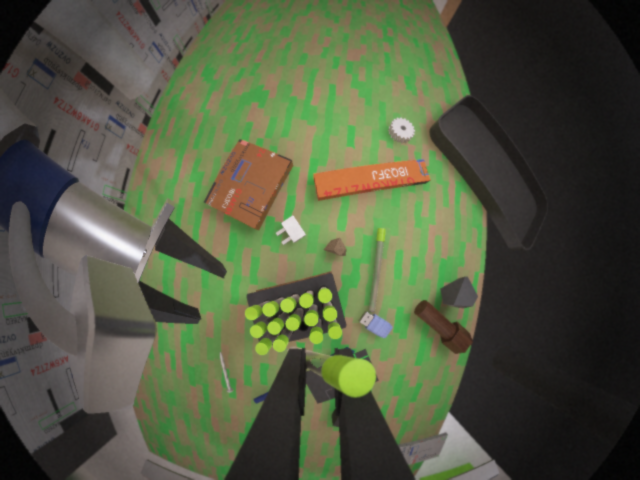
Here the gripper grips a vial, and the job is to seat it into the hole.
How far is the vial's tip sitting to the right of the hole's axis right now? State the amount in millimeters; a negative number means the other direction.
-1.2
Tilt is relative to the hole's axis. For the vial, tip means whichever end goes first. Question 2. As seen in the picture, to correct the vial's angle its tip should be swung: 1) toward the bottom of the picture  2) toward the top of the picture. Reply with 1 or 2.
2
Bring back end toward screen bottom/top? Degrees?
Toward screen bottom, 15°
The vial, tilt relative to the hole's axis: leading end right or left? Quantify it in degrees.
16° left
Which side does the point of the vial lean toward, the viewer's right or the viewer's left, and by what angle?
The viewer's left, 16°
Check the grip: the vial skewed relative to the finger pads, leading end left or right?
left
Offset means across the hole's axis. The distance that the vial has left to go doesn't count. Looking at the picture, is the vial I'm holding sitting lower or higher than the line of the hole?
lower
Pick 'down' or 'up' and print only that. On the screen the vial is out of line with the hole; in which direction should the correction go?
up
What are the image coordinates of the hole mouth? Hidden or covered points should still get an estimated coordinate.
(303, 326)
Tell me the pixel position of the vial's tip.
(293, 352)
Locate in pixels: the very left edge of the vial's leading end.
(287, 352)
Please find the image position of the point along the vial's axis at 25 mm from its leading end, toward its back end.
(300, 355)
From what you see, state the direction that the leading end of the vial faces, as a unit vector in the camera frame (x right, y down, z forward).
[-0.27, 0.40, 0.87]
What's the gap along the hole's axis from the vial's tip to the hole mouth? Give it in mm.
Can't tell exactly when looking along the axis: about 56 to 79 mm. A side view would settle it.
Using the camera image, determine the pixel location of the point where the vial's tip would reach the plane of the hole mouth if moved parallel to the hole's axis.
(301, 328)
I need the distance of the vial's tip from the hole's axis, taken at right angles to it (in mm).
2.3
